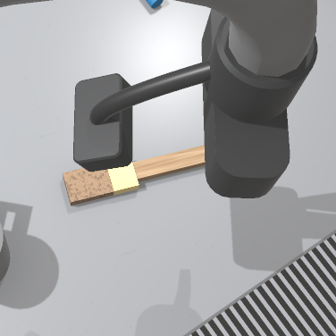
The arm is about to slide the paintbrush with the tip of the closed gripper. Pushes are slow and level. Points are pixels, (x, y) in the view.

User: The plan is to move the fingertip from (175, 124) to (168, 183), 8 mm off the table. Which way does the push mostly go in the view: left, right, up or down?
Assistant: down

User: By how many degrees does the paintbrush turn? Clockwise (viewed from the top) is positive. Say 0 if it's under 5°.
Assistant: 28
